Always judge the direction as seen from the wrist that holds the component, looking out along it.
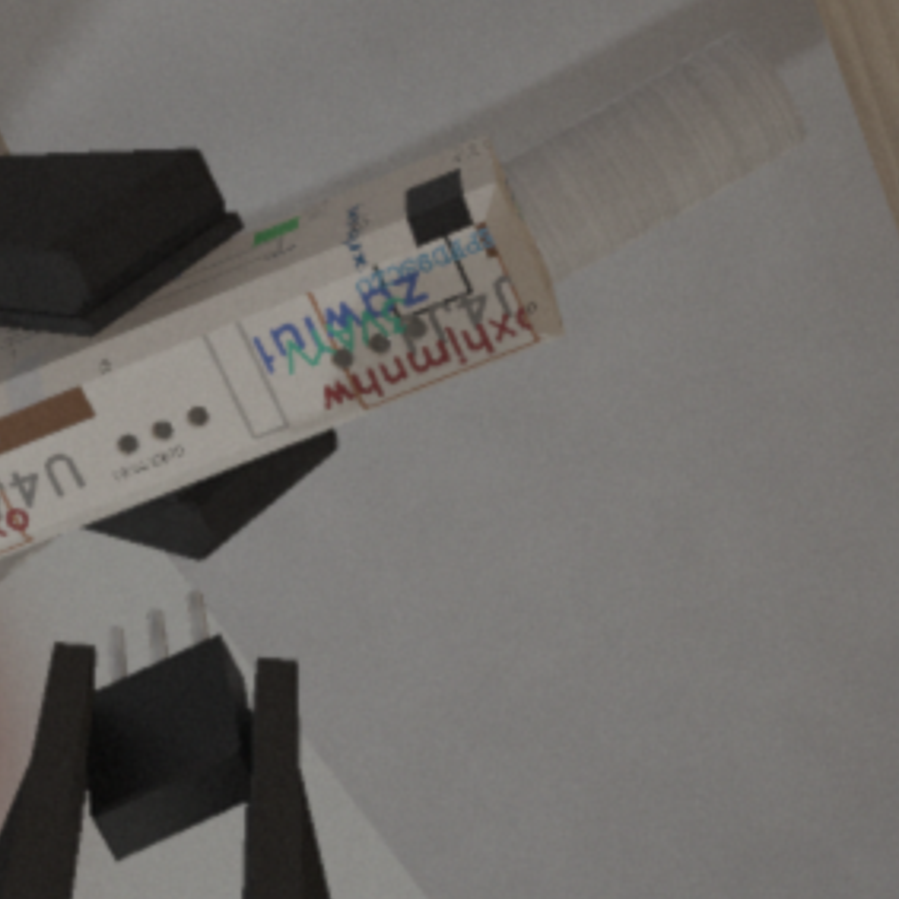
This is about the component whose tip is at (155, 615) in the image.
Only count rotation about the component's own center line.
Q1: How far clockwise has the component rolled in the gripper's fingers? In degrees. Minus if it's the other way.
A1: -28.3

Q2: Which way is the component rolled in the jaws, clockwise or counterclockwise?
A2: Counterclockwise
